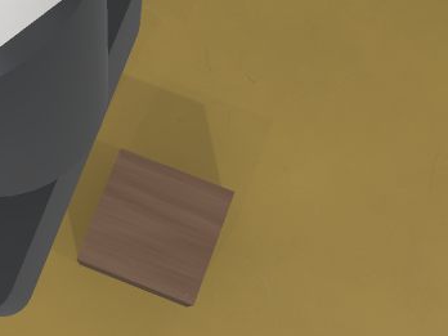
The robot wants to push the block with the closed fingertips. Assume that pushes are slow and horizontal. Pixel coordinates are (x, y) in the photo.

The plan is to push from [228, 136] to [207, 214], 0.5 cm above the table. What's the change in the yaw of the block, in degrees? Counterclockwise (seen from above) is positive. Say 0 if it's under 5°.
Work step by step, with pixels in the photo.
In the photo, it goes mostly down.
The center of mass is at [154, 229].
The push's line passes right of the center of mass.
Pushing down, right of the center of mass, turns it clockwise.
Answer: -20
